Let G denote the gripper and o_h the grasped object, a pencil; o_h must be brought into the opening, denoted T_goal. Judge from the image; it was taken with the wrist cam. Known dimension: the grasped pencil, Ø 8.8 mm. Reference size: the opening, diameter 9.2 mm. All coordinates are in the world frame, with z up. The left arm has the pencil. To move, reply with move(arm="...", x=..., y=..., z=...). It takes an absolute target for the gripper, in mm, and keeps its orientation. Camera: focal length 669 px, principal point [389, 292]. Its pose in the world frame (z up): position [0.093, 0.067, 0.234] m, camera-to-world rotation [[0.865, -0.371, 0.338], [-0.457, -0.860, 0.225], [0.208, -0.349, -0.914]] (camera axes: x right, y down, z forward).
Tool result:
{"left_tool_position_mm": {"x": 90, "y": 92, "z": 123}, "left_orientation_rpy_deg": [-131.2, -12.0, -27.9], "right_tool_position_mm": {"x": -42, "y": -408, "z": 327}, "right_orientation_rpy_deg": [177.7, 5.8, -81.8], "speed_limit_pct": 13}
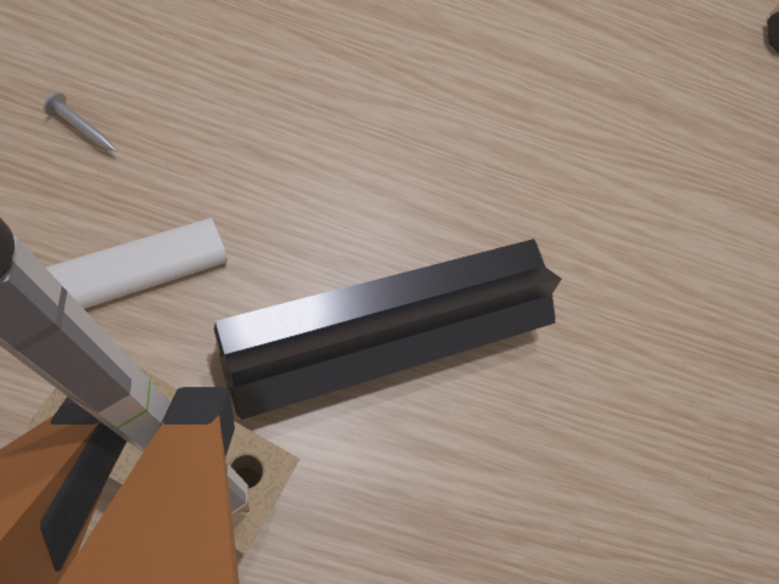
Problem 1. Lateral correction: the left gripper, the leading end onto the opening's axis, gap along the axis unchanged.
move(arm="left", x=94, y=102, z=123)
